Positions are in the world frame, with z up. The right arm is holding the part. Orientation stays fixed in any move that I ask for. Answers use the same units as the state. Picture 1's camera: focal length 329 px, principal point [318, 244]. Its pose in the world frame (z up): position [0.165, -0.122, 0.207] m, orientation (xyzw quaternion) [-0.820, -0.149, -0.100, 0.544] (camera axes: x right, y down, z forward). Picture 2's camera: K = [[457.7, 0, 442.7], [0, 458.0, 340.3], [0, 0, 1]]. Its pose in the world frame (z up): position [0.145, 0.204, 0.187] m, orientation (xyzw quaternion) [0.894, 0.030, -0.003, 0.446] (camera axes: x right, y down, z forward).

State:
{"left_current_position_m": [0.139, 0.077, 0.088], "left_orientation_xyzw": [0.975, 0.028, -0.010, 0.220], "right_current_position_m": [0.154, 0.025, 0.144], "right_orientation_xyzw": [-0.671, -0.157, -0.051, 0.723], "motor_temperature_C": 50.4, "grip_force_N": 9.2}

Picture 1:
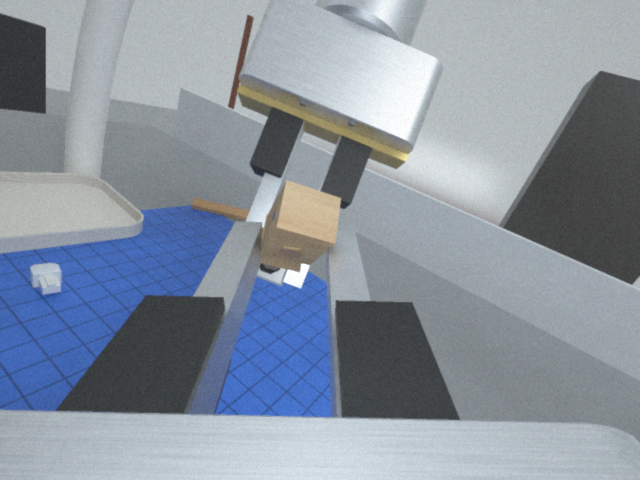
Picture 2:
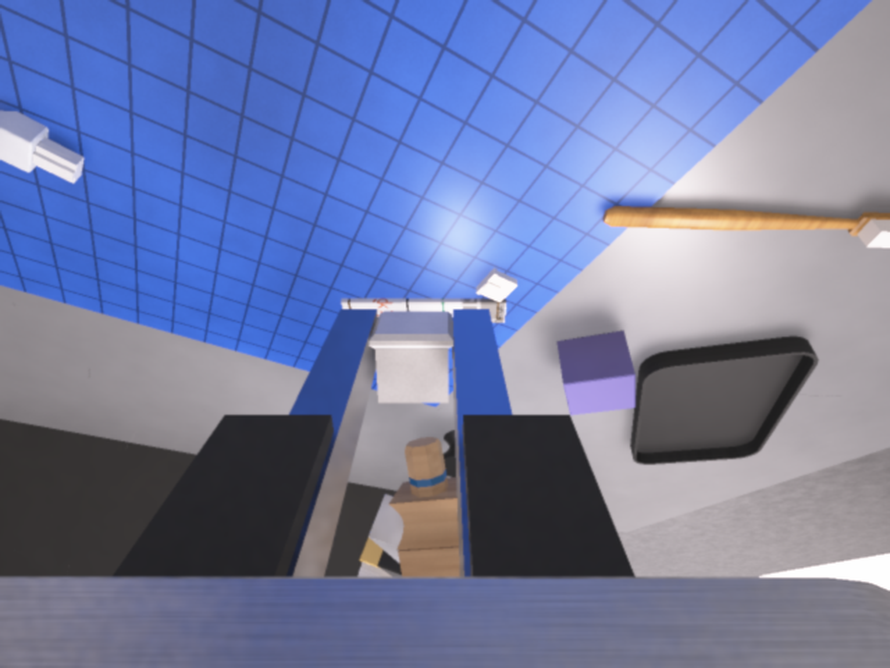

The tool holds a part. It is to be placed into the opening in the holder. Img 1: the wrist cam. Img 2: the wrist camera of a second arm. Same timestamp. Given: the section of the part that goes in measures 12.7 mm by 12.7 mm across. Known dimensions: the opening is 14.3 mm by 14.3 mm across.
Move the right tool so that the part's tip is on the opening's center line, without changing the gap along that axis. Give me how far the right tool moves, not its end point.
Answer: [-0.002, 0.000, 0.000]
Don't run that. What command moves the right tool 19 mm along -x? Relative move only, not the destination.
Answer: [-0.019, 0.000, 0.000]
